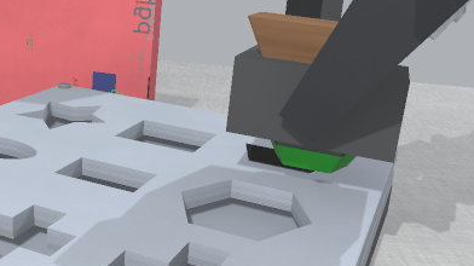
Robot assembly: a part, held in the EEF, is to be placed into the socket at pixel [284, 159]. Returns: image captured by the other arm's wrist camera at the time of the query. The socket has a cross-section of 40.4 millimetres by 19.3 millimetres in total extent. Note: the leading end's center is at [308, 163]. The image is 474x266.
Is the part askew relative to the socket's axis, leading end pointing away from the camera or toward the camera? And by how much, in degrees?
toward, 3°
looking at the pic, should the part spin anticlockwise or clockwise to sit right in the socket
clockwise
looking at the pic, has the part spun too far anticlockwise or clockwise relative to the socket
anticlockwise
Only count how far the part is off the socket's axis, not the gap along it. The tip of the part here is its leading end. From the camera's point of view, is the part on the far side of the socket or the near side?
The near side
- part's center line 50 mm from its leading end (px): [329, 31]
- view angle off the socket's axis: 69°
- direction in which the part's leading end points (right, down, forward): [-0.10, 0.96, 0.27]
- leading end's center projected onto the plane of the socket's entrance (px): [306, 177]
